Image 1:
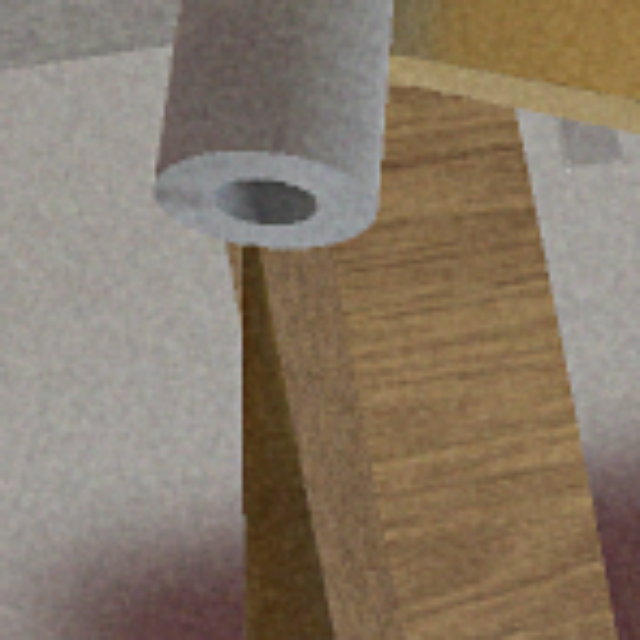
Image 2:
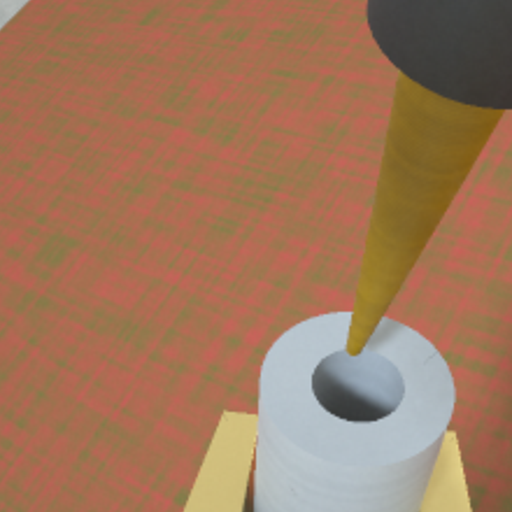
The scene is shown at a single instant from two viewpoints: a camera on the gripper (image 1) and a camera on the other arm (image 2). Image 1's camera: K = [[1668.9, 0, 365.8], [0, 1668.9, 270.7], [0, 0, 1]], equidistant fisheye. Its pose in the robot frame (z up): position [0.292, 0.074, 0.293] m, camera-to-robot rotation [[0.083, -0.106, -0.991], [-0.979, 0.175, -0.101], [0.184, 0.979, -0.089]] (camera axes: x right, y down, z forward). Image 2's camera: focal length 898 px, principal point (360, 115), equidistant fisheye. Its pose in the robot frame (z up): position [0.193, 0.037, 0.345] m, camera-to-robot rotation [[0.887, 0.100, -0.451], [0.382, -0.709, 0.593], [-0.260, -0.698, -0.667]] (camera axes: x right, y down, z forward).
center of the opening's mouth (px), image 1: (265, 202)
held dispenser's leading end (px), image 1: (250, 249)
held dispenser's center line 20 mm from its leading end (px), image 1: (272, 476)
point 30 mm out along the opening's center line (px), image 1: (228, 566)
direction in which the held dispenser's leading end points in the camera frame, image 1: [-0.12, -0.85, 0.51]
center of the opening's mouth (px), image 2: (358, 384)
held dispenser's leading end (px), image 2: (353, 348)
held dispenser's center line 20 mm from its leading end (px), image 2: (400, 228)
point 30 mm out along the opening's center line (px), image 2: (405, 126)
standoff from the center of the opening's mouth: 3.7 mm
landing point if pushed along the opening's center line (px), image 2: (349, 373)
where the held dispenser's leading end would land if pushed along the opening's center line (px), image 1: (255, 208)
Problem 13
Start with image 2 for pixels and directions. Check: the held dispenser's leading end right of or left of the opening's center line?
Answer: left
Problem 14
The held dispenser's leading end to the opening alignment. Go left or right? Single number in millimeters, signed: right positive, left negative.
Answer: 1.0
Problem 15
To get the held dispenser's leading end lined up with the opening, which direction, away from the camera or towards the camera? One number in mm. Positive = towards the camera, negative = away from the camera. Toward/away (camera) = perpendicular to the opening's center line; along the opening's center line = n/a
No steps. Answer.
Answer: 1.1
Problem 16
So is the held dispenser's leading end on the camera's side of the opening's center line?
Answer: no
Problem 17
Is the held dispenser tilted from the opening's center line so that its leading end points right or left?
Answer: left
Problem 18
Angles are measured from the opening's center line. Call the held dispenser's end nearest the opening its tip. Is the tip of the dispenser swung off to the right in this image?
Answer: No.
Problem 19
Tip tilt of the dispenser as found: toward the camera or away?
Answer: As found, the tip is tilted 12° away from the camera.
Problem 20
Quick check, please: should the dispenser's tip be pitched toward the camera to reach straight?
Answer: Yes
